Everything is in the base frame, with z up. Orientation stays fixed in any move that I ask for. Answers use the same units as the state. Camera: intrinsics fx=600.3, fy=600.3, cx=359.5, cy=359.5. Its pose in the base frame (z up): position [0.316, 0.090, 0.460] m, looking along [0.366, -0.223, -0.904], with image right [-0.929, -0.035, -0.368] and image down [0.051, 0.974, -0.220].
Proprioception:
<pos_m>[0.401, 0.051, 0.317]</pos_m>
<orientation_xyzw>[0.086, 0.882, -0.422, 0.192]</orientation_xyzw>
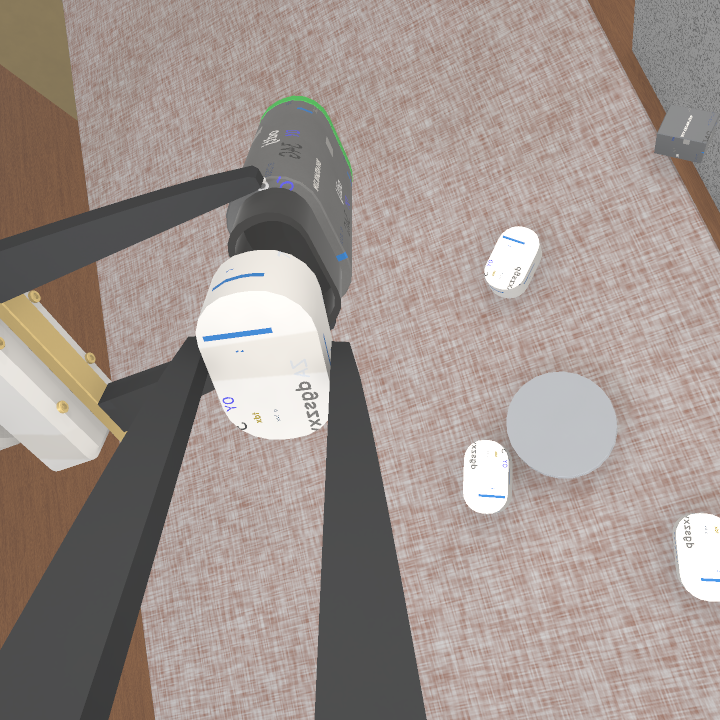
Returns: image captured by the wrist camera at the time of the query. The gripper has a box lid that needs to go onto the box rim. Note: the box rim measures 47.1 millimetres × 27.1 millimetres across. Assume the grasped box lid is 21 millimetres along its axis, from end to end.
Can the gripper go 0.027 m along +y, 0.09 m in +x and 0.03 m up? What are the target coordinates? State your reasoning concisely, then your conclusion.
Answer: Now at [0.401, 0.051, 0.317]
Move by [0.090, 0.027, 0.030]
x: 0.401 + 0.090 = 0.491
y: 0.051 + 0.027 = 0.078
z: 0.317 + 0.030 = 0.347
So: [0.491, 0.078, 0.347]
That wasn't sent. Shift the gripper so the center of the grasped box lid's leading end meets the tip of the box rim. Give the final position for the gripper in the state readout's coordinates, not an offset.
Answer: [0.406, 0.030, 0.304]
